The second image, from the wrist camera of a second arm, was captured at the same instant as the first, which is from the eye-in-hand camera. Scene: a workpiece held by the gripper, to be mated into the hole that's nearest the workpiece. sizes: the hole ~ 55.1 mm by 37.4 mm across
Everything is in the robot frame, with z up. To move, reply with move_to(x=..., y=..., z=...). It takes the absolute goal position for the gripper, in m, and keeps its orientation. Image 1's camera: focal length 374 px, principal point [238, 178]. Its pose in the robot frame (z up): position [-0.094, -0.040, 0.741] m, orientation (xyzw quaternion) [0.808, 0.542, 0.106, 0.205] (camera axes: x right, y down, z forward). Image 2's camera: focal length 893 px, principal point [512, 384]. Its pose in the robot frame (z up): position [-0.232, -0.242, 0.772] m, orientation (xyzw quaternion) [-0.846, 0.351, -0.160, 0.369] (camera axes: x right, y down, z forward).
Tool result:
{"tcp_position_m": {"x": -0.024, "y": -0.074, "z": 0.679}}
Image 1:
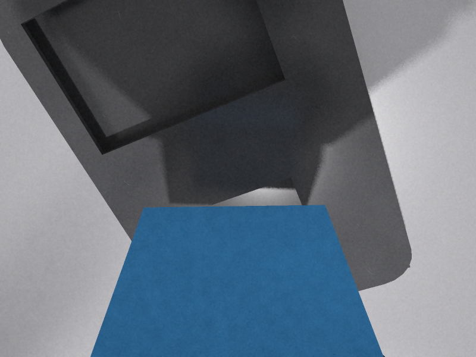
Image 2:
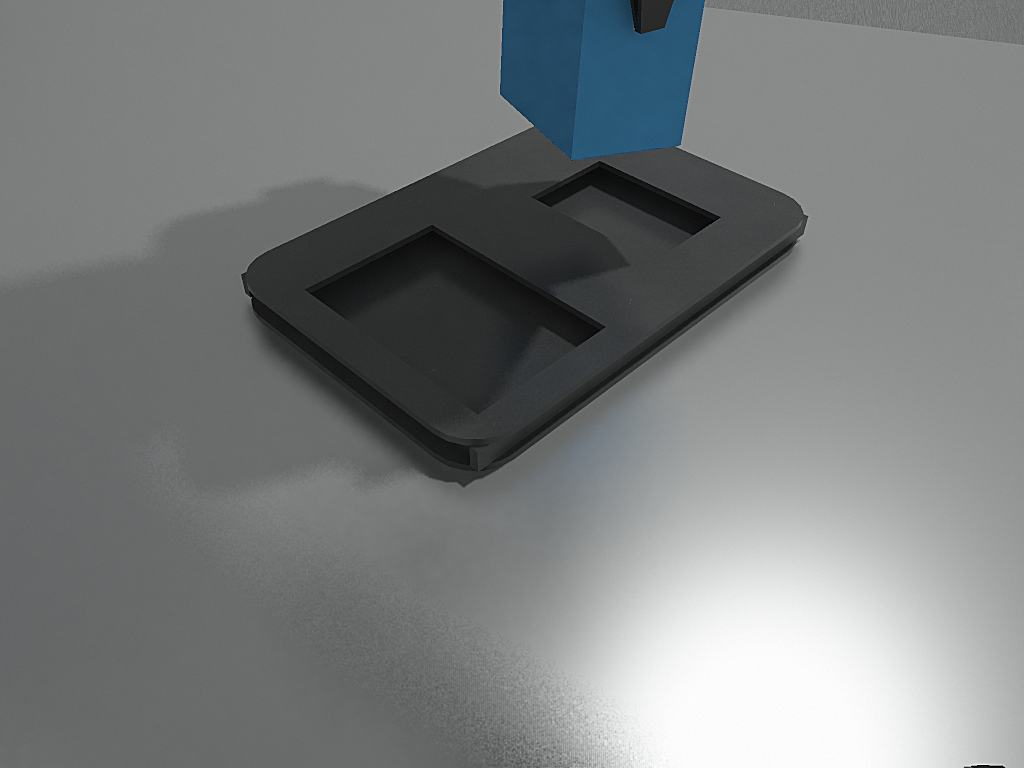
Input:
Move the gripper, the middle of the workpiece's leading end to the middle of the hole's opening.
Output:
move_to(x=-0.006, y=-0.079, z=0.642)
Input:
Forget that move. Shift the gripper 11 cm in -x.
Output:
move_to(x=-0.134, y=-0.074, z=0.679)
